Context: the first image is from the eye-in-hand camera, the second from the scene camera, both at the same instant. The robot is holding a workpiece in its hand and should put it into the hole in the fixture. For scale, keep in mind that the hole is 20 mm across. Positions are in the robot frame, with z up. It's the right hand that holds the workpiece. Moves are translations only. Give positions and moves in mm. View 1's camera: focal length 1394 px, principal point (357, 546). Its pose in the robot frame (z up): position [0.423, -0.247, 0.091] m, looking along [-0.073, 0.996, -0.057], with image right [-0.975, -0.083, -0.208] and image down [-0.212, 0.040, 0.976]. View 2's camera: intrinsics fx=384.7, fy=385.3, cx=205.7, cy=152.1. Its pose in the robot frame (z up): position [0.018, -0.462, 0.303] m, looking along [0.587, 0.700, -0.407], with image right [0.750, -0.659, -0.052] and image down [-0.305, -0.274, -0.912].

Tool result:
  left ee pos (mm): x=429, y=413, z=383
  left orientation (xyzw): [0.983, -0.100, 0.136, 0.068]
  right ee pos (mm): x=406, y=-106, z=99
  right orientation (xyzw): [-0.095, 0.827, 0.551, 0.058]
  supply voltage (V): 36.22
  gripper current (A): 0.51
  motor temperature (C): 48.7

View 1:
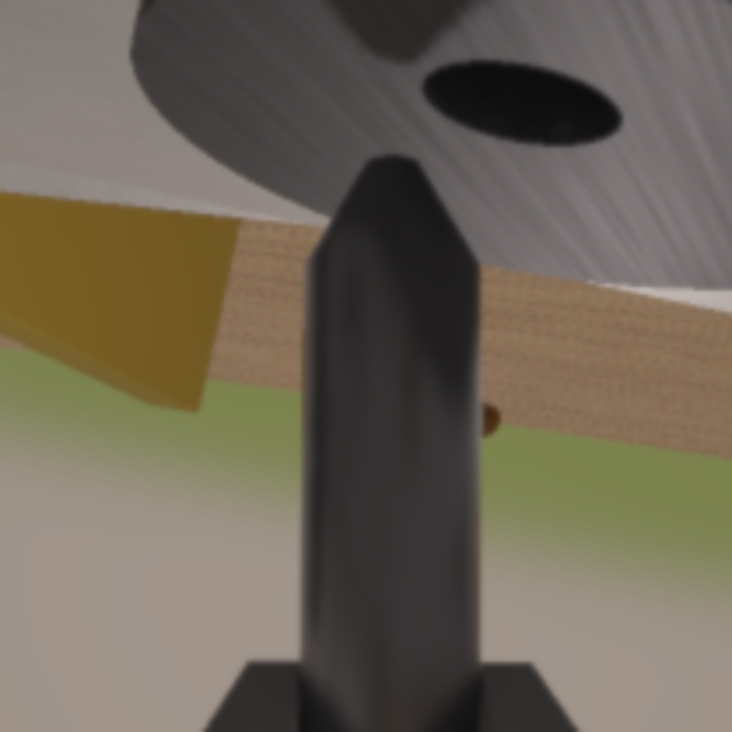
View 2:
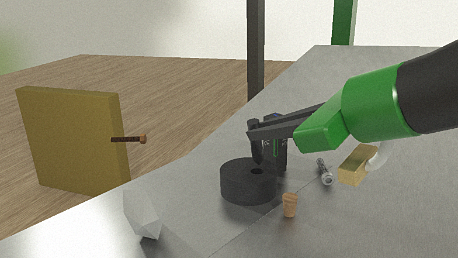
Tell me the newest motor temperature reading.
48.7 C
